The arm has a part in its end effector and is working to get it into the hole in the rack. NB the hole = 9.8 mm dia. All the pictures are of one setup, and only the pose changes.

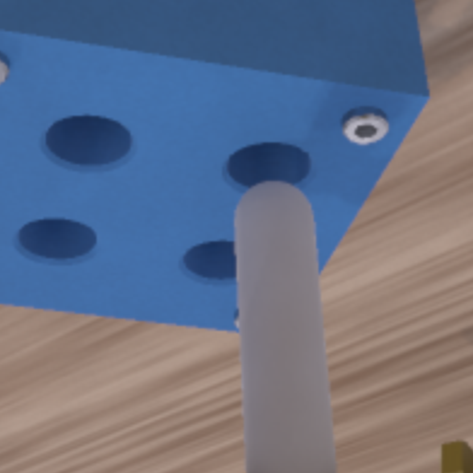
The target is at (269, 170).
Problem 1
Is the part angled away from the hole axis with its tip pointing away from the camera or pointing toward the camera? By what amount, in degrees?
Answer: 2° toward

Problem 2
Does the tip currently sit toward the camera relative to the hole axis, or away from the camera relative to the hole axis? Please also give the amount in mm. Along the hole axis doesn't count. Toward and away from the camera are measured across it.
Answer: 2.5 mm toward

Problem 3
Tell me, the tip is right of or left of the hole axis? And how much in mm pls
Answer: 0.2 mm right
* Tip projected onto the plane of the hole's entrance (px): (270, 157)

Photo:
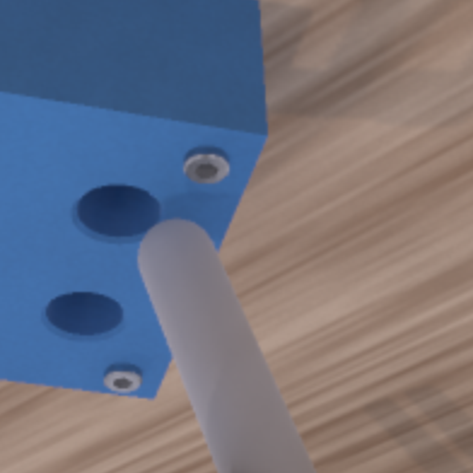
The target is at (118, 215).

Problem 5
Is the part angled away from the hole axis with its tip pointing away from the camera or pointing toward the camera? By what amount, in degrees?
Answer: 3° away

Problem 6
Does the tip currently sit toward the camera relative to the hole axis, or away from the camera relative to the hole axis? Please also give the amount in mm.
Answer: 0.5 mm toward

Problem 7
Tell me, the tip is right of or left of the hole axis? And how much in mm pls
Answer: 5.3 mm right
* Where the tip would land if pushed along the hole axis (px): (165, 213)

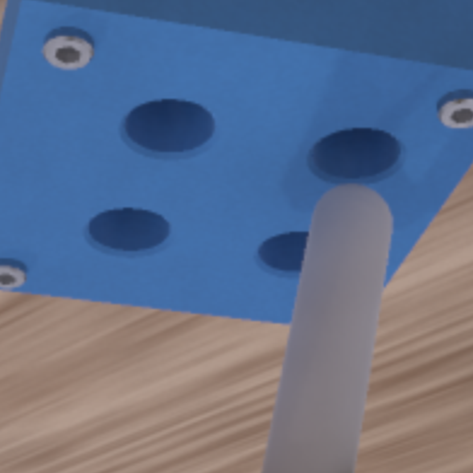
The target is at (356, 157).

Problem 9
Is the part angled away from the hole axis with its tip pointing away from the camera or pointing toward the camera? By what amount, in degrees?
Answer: 1° toward

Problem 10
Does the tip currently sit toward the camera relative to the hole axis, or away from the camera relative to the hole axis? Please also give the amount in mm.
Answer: 2.8 mm away

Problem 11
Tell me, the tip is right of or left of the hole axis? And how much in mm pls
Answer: 0.3 mm left
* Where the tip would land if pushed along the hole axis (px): (355, 172)

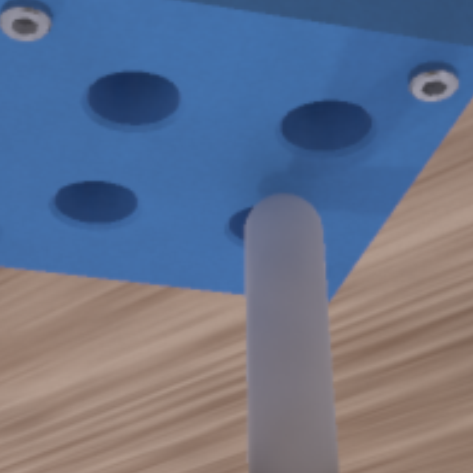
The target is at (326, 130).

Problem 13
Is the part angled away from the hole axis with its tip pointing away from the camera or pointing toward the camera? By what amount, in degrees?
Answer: 5° away

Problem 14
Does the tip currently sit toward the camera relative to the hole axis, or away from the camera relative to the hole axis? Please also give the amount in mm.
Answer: 11.0 mm away

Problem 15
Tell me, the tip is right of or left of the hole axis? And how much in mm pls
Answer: 5.4 mm left
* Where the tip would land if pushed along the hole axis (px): (281, 188)

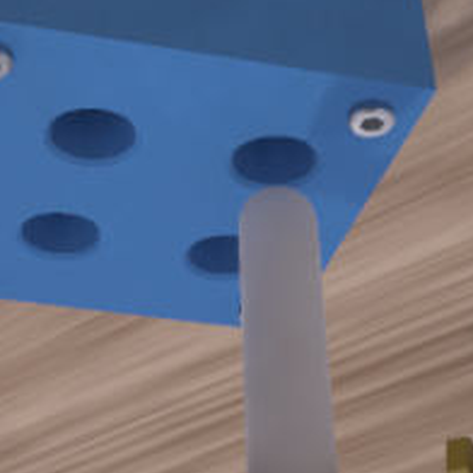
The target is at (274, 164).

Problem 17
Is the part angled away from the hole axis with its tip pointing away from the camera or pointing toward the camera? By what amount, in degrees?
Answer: 0°

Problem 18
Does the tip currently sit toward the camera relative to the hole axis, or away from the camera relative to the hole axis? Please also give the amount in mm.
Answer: 0.0 mm

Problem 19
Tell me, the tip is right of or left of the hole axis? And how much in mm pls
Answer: 0.0 mm
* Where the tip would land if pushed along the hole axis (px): (274, 164)

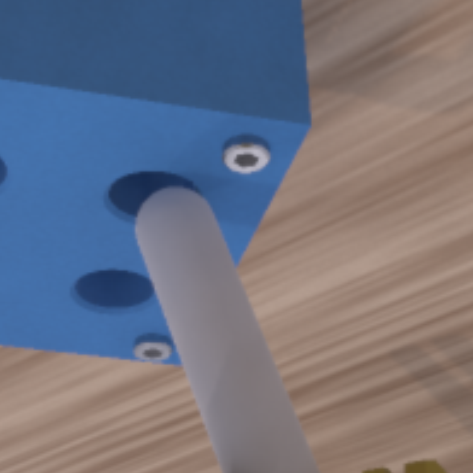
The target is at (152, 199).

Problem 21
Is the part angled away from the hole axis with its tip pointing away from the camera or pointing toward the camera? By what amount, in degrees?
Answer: 5° toward

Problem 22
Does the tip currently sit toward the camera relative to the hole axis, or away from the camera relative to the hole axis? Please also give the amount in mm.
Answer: 1.7 mm toward

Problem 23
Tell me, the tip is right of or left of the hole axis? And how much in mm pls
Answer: 1.1 mm right
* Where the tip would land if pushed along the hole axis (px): (162, 190)

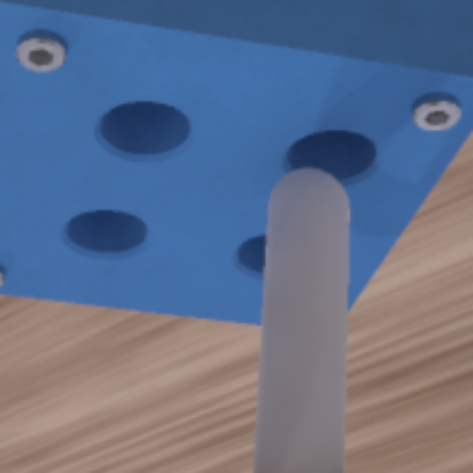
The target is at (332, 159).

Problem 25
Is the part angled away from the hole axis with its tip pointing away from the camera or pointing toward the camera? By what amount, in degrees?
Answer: 7° toward

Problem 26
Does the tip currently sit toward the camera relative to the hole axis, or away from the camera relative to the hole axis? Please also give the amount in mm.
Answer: 0.3 mm toward

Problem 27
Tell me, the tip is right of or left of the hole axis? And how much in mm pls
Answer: 2.6 mm left
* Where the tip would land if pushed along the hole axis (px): (309, 159)

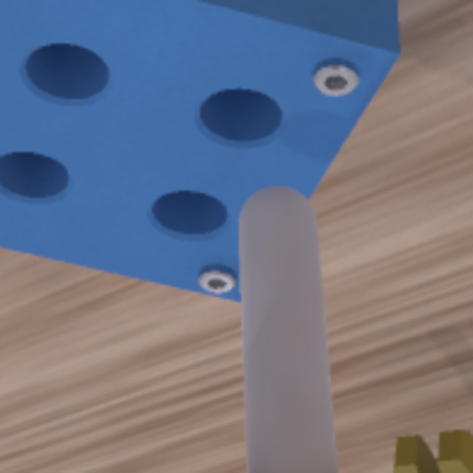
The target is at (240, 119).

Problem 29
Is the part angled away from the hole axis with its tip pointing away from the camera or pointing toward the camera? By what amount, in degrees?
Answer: 3° toward

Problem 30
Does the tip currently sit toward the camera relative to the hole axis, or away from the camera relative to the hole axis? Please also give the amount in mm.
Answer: 0.2 mm away

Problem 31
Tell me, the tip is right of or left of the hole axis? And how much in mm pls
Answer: 4.5 mm right
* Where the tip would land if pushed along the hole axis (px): (278, 122)
